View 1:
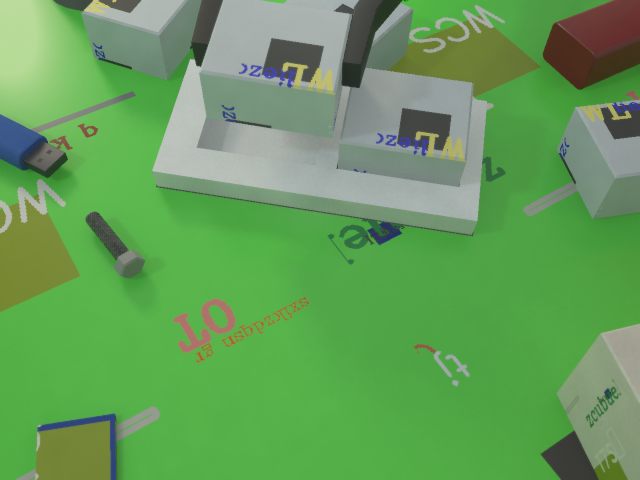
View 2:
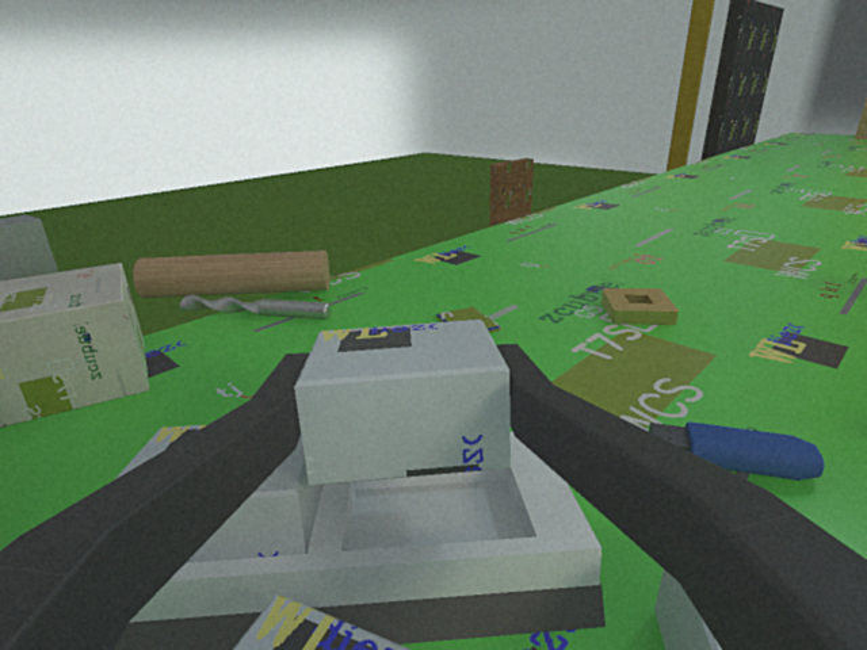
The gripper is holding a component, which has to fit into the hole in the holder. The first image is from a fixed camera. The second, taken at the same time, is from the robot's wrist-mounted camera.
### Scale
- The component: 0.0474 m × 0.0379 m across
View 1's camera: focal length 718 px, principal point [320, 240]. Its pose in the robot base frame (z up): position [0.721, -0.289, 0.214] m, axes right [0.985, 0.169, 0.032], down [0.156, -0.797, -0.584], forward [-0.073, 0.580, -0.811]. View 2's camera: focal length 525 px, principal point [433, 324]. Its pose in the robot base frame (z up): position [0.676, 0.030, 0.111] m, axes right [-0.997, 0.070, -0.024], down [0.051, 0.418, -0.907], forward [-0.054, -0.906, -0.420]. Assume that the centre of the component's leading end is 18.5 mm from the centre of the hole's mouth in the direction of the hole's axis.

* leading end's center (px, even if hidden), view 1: [279, 90]
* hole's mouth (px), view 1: [266, 117]
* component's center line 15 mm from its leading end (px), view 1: [278, 63]
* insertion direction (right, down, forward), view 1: [-0.01, 0.47, 0.88]
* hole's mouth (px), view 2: [434, 496]
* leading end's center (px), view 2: [409, 438]
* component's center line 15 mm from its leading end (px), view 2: [405, 387]
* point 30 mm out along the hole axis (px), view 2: [430, 398]
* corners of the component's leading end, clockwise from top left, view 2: [331, 415], [482, 402], [506, 468], [313, 485]
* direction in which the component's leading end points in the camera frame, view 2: [0.06, 0.95, 0.30]
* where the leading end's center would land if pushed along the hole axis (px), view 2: [412, 497]
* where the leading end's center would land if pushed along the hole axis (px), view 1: [281, 120]

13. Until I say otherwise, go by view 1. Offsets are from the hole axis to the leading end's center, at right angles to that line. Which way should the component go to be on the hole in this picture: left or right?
left

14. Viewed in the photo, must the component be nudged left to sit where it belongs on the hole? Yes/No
Yes

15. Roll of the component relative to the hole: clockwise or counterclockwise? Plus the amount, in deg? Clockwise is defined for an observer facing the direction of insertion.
0 degrees

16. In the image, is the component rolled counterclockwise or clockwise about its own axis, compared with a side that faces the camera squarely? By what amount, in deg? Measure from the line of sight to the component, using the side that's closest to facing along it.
13 degrees clockwise

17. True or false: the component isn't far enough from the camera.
True

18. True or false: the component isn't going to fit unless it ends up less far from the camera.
False

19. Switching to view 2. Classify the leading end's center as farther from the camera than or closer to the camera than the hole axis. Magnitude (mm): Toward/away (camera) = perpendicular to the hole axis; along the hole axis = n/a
0 mm

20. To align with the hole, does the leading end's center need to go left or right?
right
